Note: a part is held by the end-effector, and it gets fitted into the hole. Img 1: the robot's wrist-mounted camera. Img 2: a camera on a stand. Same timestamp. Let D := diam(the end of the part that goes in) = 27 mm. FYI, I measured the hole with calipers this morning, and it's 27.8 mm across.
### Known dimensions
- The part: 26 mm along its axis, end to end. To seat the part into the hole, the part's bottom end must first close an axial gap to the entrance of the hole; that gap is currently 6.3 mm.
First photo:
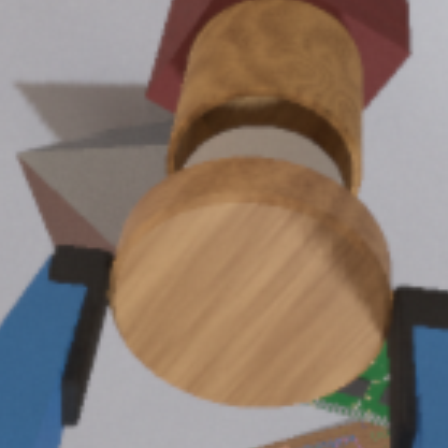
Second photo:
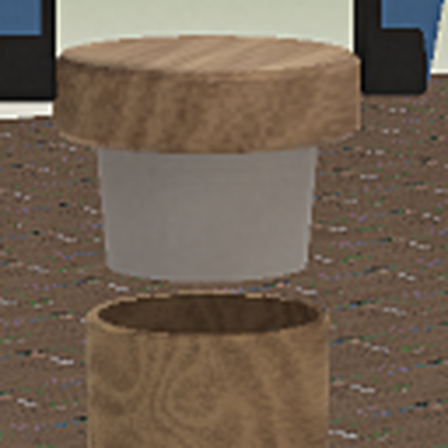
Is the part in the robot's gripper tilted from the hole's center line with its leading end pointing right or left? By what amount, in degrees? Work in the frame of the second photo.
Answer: 0°
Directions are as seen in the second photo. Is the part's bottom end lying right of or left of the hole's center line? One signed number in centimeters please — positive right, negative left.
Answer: 0.0
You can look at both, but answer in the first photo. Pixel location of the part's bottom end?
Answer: (261, 196)
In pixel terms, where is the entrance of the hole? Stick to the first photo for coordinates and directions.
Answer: (262, 173)
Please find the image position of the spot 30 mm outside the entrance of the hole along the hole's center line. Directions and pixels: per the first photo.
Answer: (247, 300)
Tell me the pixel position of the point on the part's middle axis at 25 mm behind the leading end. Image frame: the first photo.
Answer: (248, 305)
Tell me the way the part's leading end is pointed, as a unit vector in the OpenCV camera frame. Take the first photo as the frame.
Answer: [0.13, -0.59, 0.80]
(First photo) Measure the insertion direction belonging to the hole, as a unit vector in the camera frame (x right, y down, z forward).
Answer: [0.13, -0.59, 0.79]
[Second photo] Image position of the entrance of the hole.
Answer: (208, 313)
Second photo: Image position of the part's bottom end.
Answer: (207, 264)
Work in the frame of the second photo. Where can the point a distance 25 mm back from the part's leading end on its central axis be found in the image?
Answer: (206, 64)
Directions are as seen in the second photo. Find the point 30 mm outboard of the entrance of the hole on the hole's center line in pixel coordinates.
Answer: (208, 74)
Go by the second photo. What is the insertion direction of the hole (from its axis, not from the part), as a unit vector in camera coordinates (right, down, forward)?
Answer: [0.00, 0.98, 0.18]
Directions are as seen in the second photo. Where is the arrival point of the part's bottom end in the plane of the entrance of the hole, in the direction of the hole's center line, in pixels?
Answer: (207, 314)
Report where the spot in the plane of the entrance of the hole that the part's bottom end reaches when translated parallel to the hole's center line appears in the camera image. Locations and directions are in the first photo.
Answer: (263, 172)
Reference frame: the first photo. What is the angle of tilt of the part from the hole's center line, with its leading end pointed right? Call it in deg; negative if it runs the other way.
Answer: 0
